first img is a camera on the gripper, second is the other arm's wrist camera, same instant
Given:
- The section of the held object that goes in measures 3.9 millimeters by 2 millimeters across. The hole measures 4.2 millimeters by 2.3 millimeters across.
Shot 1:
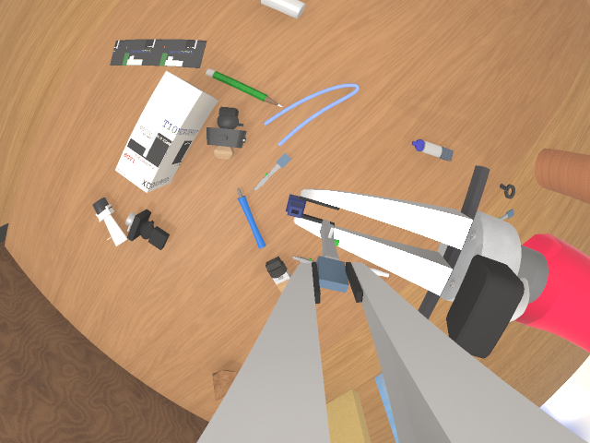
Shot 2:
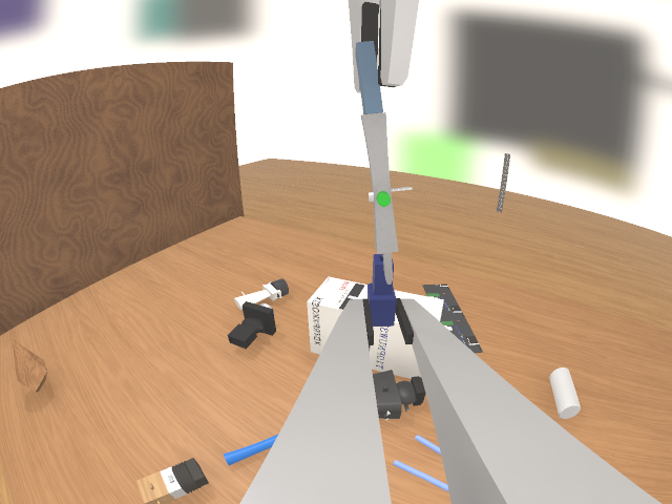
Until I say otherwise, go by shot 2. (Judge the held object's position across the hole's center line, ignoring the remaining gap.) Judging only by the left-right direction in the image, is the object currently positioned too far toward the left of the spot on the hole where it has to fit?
No
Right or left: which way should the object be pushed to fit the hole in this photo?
It should be pushed to the left.
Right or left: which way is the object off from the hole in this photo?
It's off to the right.
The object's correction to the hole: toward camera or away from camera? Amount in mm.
Away from camera, 18 mm.
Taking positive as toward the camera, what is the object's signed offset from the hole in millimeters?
+18 mm
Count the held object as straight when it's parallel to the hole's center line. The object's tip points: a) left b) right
b
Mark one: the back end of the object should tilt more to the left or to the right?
right
